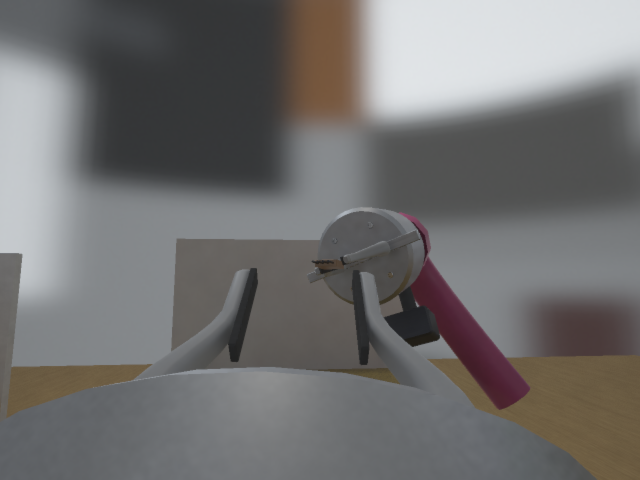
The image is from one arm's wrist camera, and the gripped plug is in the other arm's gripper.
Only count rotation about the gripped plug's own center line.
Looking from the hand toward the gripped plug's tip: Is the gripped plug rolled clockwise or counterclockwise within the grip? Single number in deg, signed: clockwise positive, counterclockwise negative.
-18.5
